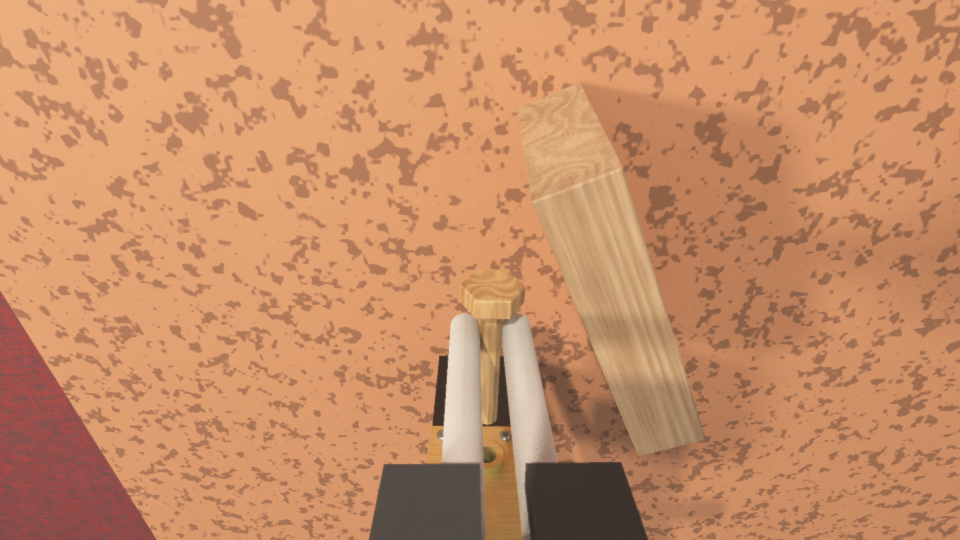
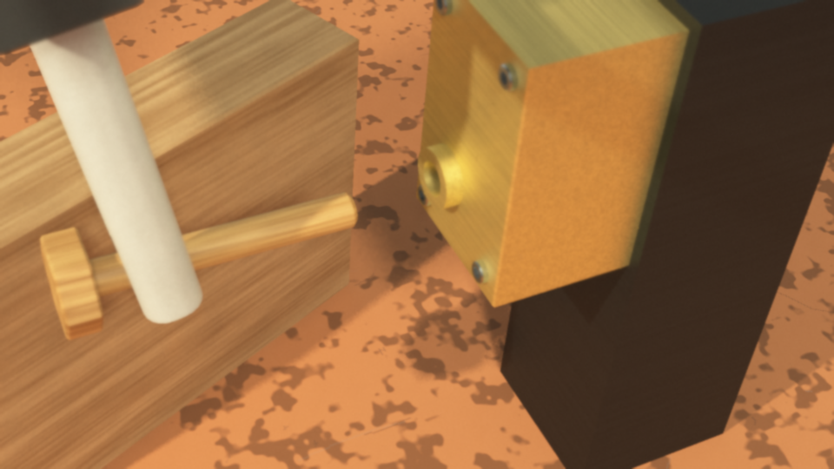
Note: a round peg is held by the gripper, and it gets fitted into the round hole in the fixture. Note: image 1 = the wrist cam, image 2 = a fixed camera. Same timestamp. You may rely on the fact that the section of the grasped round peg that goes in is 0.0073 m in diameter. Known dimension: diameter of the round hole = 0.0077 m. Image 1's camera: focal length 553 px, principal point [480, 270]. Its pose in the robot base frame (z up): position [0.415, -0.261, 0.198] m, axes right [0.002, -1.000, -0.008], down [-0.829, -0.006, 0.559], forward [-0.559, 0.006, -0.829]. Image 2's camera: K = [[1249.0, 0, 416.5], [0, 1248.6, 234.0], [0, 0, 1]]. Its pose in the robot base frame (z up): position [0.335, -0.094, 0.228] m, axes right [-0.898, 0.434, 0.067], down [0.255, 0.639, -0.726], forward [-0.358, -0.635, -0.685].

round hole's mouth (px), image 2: [432, 178]
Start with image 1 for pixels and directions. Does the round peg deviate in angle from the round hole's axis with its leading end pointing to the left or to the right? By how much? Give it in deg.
1° left
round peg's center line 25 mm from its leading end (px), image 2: [233, 240]
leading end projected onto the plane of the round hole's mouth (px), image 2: [431, 187]
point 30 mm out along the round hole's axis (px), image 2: [295, 215]
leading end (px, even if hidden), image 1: [487, 418]
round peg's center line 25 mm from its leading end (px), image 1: [489, 367]
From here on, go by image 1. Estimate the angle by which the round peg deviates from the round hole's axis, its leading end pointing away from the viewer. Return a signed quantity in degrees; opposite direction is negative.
-1
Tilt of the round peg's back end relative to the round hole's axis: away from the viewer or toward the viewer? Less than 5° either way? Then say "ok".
ok
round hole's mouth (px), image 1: [486, 454]
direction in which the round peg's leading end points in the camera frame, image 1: [-0.02, 0.84, 0.54]
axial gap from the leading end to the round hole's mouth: 17.7 mm
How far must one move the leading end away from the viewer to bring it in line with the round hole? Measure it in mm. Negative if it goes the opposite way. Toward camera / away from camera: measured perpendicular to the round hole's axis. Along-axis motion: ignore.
-2.3
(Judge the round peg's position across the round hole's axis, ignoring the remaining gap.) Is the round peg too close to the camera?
No.
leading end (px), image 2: [352, 208]
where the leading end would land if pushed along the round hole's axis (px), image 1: [486, 449]
